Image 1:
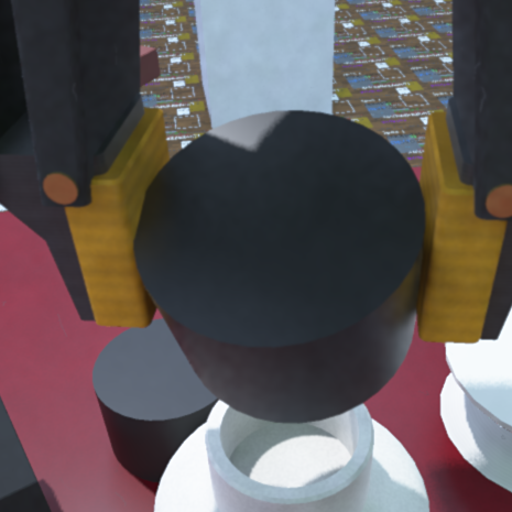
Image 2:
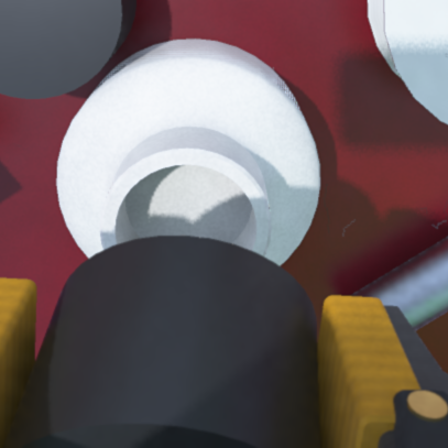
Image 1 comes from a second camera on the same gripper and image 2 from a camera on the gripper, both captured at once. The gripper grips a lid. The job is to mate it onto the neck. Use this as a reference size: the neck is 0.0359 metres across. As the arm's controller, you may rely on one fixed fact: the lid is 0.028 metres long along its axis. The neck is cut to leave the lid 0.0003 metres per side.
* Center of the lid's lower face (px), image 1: (296, 313)
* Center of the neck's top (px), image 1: (289, 428)
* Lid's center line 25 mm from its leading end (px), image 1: (278, 228)
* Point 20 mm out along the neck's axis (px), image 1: (287, 360)
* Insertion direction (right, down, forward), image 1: [0.03, 0.77, 0.64]
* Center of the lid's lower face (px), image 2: (188, 324)
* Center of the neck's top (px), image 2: (186, 230)
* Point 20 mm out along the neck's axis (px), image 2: (181, 279)
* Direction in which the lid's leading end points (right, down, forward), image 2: [0.01, -0.57, 0.82]
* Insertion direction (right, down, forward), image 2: [-0.10, -0.26, 0.96]
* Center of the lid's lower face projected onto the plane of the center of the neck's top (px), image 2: (195, 234)
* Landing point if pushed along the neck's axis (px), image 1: (297, 431)
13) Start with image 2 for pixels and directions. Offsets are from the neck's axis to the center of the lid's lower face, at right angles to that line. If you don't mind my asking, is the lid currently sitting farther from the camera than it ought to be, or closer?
farther
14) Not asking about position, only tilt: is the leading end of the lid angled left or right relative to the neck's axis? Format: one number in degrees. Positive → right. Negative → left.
4
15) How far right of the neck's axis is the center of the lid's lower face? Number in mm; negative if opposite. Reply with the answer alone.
1.9
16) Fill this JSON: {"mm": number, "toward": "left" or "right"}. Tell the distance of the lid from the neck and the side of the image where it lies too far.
{"mm": 1.9, "toward": "right"}
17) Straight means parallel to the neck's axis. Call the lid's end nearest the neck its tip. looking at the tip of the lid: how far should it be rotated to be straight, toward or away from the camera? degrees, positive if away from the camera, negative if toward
+20°
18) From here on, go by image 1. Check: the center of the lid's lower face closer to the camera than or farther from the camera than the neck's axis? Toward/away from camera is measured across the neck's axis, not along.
Closer
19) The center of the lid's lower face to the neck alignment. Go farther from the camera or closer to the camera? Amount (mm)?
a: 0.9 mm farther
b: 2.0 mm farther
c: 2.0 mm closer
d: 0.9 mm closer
a
